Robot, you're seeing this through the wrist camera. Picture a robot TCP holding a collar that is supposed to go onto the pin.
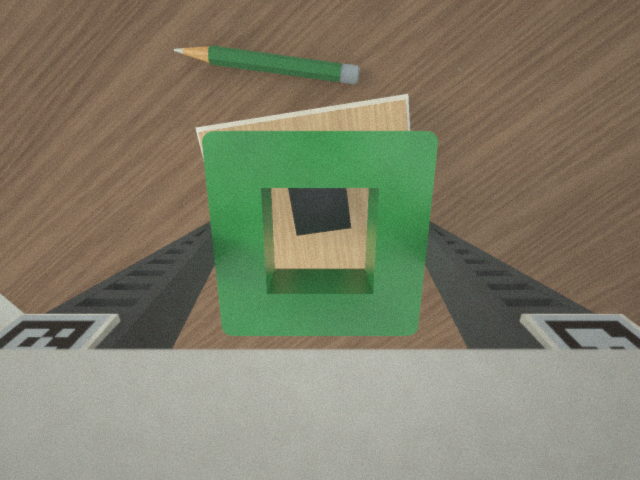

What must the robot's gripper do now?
Turn the collar 8° counterclockwise, as seen from its rear end. Then slide it straight on.
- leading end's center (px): [320, 225]
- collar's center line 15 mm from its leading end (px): [320, 238]
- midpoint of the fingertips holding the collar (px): [320, 231]
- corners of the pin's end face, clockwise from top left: [286, 181], [344, 172], [351, 228], [296, 235]
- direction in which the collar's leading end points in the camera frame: [0.00, -0.32, 0.95]
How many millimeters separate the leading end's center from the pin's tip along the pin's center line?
Unclear when looking along the axis: about 17 to 32 mm. A side view would help.
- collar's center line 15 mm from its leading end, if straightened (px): [319, 238]
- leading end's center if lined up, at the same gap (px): [319, 222]
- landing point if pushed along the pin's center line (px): [320, 207]
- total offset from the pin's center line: 1 mm
